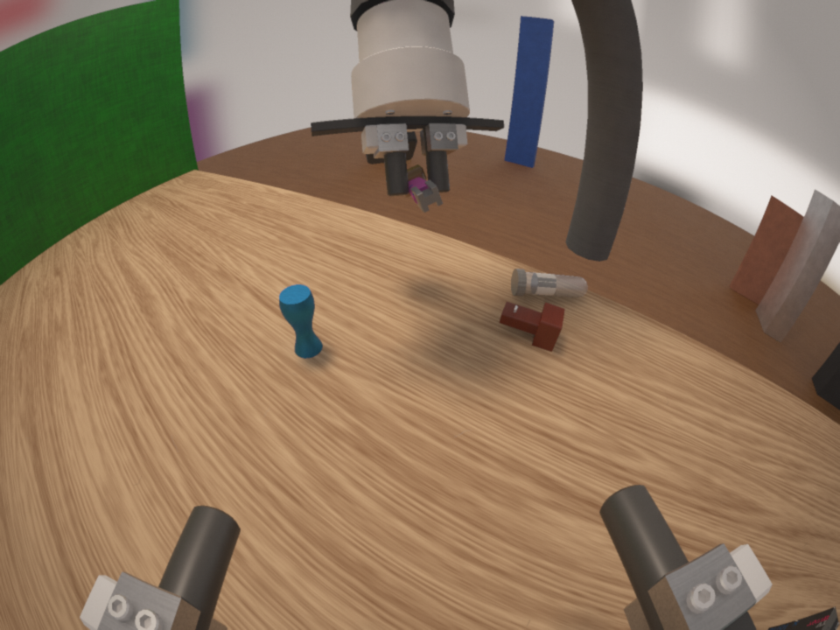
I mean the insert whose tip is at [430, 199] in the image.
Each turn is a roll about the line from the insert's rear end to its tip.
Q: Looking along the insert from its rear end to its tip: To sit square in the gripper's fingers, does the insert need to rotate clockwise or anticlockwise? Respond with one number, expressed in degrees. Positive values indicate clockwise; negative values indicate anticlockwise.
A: -23
